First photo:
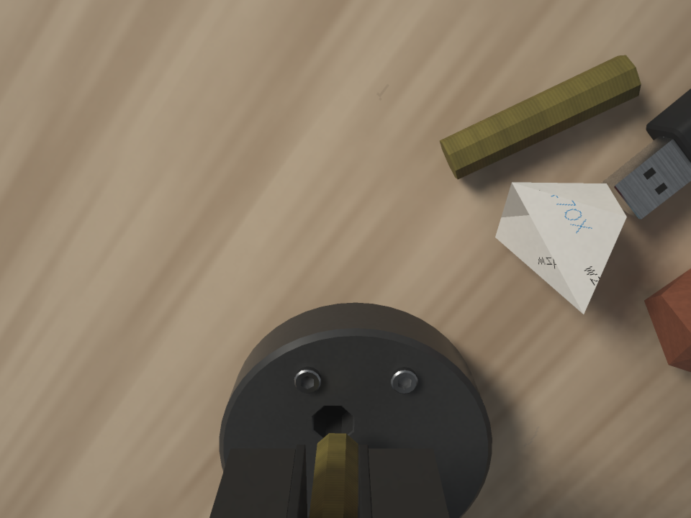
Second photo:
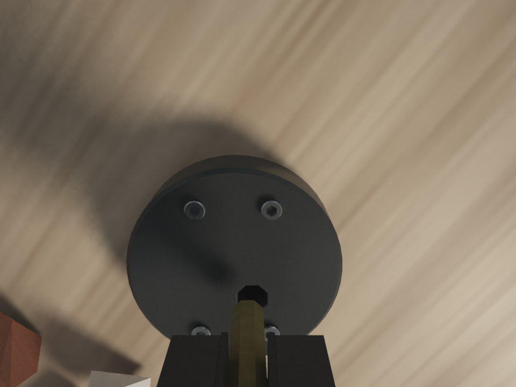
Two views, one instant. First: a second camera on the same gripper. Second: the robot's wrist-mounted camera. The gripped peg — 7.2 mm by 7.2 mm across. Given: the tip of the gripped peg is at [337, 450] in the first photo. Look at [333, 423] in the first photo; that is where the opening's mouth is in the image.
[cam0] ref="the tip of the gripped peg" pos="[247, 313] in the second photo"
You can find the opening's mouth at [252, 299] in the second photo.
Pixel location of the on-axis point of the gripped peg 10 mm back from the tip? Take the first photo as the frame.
[335, 489]

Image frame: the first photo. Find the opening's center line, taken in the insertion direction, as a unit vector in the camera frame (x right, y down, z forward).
[0.01, -0.31, 0.95]

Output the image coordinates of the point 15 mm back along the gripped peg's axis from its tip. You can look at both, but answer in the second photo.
[247, 358]

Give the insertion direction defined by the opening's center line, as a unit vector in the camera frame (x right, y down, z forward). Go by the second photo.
[-0.01, -0.32, 0.95]

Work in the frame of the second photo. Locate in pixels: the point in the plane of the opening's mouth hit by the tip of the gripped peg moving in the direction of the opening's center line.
[248, 296]

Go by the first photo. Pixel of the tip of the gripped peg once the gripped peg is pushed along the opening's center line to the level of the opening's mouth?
[338, 426]

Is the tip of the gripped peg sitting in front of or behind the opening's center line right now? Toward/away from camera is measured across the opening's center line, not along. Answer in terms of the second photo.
In front

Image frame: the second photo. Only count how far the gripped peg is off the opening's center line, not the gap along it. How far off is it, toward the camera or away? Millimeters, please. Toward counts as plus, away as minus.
+1 mm

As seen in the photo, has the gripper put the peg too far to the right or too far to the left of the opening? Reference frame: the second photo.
It has put it too far to the left.

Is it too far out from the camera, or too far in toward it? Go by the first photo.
Too far out from the camera, 1 mm.
